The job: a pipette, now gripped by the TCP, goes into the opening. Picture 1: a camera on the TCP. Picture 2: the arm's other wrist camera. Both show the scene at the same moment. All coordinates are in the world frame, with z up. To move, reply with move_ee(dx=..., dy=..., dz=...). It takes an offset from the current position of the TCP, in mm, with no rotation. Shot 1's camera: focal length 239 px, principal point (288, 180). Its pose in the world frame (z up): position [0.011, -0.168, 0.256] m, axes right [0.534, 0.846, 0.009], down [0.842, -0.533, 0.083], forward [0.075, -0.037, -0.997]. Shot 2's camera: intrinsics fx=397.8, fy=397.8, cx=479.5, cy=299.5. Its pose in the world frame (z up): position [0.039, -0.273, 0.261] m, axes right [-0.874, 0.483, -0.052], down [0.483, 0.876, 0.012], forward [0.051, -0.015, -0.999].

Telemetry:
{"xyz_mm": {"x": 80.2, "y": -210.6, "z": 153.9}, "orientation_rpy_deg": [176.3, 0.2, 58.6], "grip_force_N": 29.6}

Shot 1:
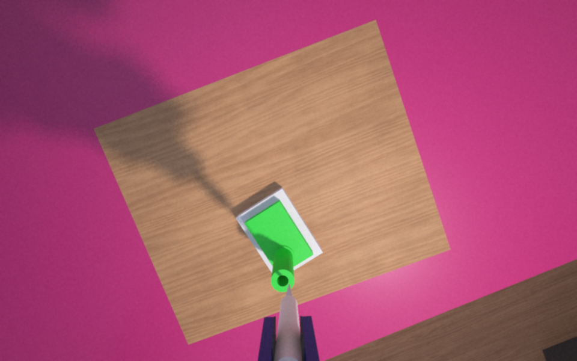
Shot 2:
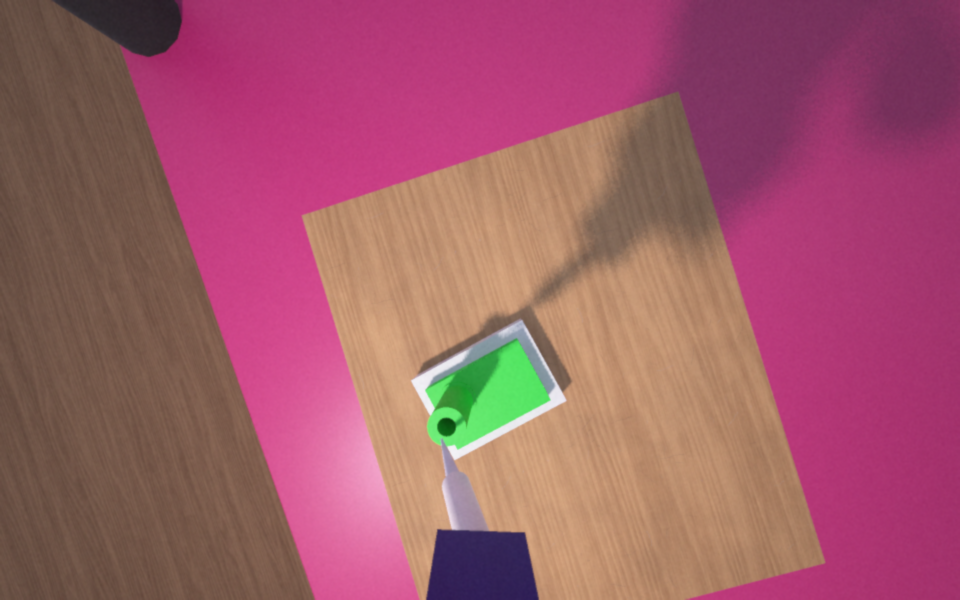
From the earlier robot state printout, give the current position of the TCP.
{"x": 80.2, "y": -210.6, "z": 153.9}

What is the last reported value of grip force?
29.6 N

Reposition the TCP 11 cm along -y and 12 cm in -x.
move_ee(dx=-120.0, dy=-110.0, dz=0.0)

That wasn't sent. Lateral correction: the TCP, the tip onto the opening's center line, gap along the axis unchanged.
move_ee(dx=-4.6, dy=-3.7, dz=0.0)
